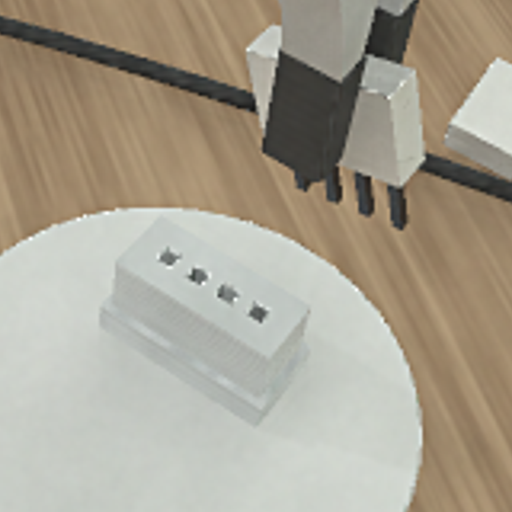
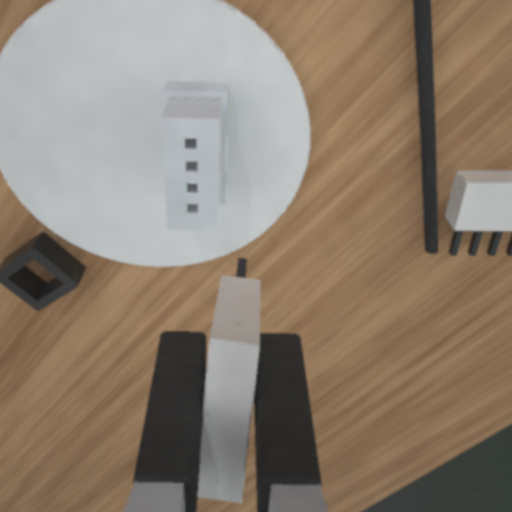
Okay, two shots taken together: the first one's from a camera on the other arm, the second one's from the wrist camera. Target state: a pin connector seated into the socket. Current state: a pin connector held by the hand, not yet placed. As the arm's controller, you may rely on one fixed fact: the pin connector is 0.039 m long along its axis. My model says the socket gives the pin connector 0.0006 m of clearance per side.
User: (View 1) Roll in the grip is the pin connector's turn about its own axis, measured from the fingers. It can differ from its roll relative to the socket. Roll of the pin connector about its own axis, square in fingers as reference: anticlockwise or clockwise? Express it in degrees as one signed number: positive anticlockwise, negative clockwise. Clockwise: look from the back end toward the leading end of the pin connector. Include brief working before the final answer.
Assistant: Across its leading end, its midline runs from (299, 184) to (405, 226)
Square in the fingers, that would run from (297, 187) to (407, 223)
So it's rolled about 4° clockwise
Answer: -4

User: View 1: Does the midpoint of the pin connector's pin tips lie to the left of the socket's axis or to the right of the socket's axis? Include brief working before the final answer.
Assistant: Leading end at (351, 205), socket at (213, 284)
Gap along the axis ≈ 29.1 mm
Pushed straight in, it lands at (327, 287)
Its miss has a component of 112.2 px to the right
Scale that way ≈ 4.5 px/mm
Offset = 112.2 / 4.5 = 24.9 mm
Answer: right

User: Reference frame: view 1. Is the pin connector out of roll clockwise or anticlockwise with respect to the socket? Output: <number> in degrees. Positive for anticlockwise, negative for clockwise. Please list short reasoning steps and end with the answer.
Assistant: Across its leading end, its midline runs from (299, 184) to (405, 226)
Matched to the socket, that would run from (297, 187) to (407, 224)
So it's rolled about 4° clockwise
Answer: -4

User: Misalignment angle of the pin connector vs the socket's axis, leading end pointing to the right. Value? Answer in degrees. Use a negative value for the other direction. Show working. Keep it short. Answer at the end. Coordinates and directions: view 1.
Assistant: Leading end at (351, 205)
10 mm back along its center line: (345, 170)
If it were straight, that would be at (360, 173)
The difference has a component of 14.5 px to the left
At about 4.96 px/mm, that's 14.5 / 4.96 = 2.9 mm
Its back end leans asin(2.9 / 10) = 17° that way, so its leading end points to the right
Answer: 17
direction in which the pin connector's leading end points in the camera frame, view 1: [0.25, 0.74, 0.63]
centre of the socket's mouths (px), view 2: (191, 178)
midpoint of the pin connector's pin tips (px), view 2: (238, 303)
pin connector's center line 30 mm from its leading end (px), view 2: (229, 388)
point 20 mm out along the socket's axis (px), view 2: (184, 219)
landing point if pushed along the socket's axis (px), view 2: (238, 231)

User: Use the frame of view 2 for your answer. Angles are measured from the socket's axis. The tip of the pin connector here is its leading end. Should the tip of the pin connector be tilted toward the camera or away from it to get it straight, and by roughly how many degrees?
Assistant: Toward the camera, 17°

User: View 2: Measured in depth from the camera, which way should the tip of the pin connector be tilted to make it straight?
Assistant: Toward the camera
